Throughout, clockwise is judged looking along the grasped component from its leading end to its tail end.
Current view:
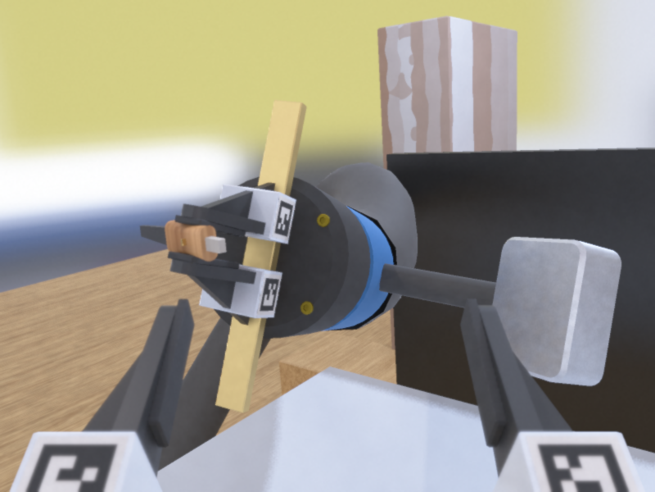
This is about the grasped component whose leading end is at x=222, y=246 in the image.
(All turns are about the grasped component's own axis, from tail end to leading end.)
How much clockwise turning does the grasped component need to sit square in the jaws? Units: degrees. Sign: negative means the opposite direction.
20.6
